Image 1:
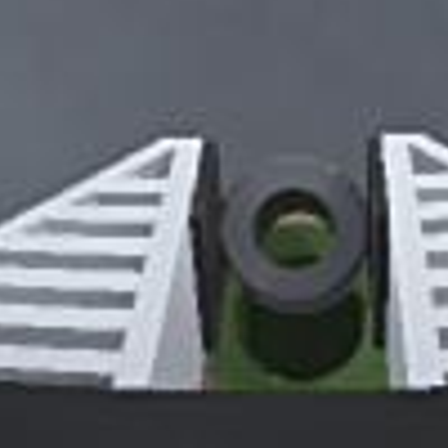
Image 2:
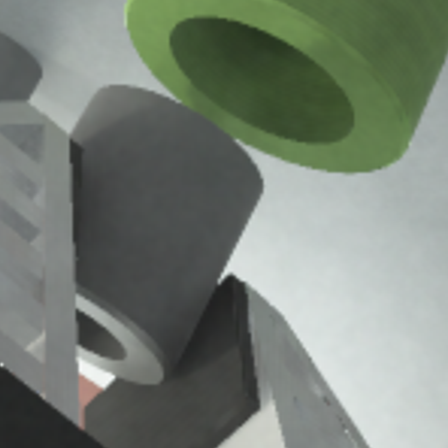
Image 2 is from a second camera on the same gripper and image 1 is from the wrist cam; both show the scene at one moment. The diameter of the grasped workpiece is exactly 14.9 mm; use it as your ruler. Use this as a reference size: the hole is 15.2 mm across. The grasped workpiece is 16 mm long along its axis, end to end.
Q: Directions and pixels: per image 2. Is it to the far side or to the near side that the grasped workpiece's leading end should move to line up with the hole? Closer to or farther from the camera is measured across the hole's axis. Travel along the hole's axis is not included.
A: near side
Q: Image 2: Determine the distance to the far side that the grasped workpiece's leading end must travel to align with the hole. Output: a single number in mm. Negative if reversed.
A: -6.8
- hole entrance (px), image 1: (300, 317)
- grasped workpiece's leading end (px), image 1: (299, 249)
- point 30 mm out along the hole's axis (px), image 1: (285, 296)
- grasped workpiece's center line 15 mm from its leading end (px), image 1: (293, 229)
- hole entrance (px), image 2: (259, 81)
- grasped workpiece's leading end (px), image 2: (176, 145)
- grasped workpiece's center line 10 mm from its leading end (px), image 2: (114, 258)
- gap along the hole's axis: 4.9 mm
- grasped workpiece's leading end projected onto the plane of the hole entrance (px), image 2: (203, 94)
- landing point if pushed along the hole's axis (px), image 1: (301, 254)
